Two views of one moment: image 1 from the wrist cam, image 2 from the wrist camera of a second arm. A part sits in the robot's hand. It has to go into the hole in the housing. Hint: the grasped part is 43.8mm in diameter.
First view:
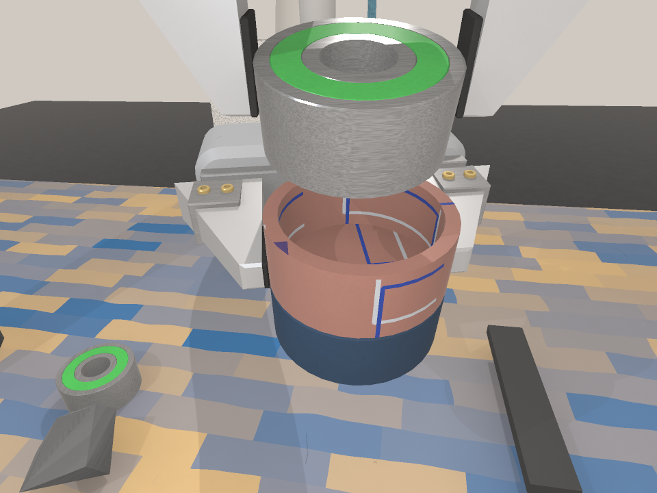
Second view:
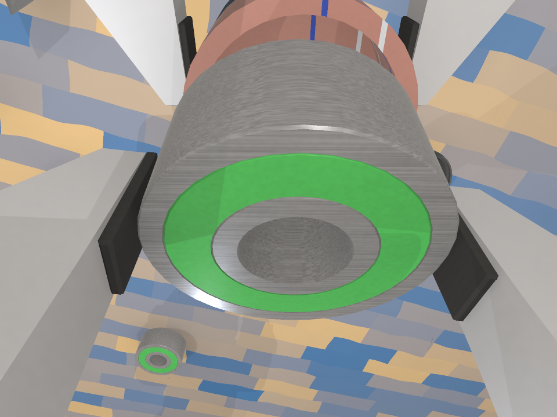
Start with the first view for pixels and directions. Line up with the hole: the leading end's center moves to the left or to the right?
right

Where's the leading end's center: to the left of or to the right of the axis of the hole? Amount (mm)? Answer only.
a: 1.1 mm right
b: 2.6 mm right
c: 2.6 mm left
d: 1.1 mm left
c

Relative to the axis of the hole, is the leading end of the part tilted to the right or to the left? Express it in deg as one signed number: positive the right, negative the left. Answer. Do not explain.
-1

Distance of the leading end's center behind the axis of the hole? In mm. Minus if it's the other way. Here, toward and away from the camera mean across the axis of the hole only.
1.4

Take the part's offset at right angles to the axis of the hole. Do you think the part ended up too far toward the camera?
No

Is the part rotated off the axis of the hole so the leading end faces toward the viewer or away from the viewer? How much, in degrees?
away, 9 degrees

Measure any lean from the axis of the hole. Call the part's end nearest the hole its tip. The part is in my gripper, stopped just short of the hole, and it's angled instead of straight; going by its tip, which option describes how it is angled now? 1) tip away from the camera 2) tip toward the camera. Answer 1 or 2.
1
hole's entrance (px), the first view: (360, 210)
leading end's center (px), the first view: (353, 139)
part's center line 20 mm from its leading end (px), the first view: (358, 55)
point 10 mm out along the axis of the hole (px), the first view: (362, 177)
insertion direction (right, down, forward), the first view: [0.00, 0.79, 0.62]
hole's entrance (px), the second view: (299, 124)
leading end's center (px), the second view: (292, 162)
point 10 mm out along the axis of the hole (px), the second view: (301, 145)
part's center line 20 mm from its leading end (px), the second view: (295, 254)
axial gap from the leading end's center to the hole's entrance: 19.6 mm
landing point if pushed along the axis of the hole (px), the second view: (289, 116)
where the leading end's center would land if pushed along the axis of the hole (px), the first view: (350, 207)
